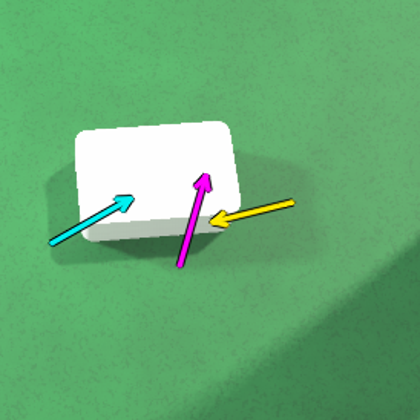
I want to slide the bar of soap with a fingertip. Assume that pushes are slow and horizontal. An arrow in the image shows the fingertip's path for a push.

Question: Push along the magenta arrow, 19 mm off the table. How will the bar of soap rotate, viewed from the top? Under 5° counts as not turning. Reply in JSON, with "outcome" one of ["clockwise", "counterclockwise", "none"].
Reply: {"outcome": "counterclockwise"}
